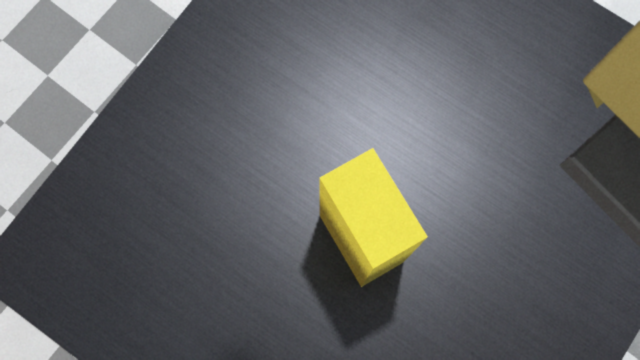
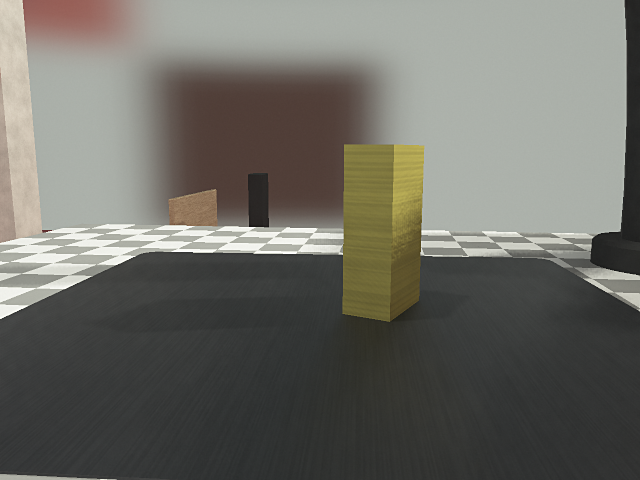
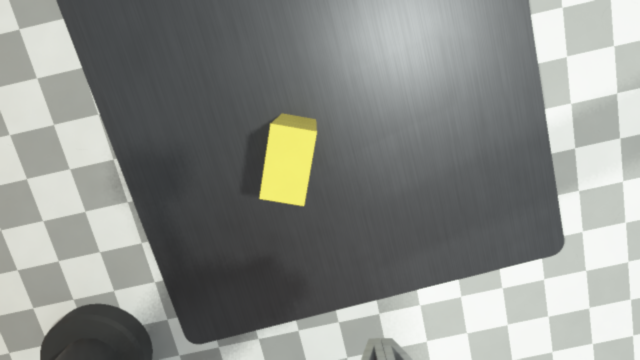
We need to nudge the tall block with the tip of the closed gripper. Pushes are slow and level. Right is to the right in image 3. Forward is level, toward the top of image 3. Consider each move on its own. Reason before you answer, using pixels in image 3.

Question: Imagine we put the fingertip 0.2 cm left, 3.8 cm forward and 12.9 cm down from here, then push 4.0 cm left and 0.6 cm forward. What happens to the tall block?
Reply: Center of mass: (291, 153)
Path: (347, 170) to (283, 161)
The push is 8.1 cm up, and the edge of the base is 1.4 cm past the center of mass.
Tipping takes table friction over about 0.2, and most tables have more.
Answer: It starts to tip over.

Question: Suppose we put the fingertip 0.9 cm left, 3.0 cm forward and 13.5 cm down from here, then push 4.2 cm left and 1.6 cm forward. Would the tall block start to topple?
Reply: Center of mass: (291, 153)
Path: (336, 180) to (271, 156)
The push is 7.5 cm up, and the edge of the base is 1.4 cm past the center of mass.
Tipping takes table friction over about 0.2, and most tables have more.
Answer: Yes.

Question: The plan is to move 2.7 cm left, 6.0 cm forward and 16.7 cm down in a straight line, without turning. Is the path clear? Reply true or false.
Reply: Path of the gripper's tip: (380, 348) to (309, 128)
Height above the table: 21.0 cm to 4.3 cm
After 13.2 cm, a finger hits the tall block at (311, 157).
Answer: false
